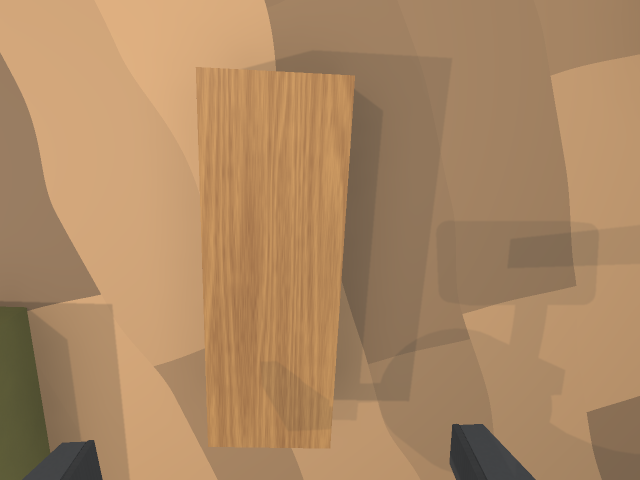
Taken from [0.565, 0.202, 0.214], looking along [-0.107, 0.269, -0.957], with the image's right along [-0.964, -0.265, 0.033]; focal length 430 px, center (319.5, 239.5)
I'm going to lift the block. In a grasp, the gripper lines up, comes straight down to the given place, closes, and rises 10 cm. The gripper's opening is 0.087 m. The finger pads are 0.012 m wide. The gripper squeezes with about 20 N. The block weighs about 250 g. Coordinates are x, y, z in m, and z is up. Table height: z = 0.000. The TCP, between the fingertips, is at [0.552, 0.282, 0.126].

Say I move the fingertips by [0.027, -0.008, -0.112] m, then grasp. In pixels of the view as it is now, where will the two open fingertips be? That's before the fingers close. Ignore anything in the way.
[151, 256] and [330, 250]

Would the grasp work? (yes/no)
no
